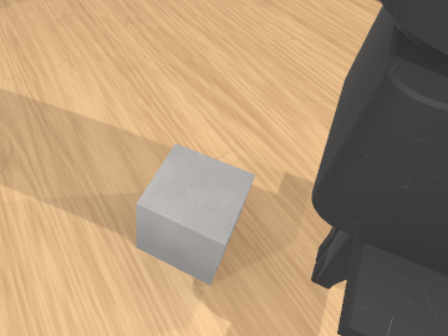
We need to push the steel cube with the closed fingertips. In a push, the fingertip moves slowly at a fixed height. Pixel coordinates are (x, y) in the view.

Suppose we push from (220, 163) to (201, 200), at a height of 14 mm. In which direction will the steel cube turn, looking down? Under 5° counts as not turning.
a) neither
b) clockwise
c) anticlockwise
a
